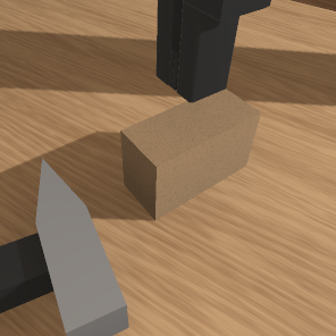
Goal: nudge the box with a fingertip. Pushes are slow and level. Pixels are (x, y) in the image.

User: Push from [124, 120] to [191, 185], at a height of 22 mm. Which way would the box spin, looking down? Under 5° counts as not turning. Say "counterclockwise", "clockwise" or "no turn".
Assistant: counterclockwise
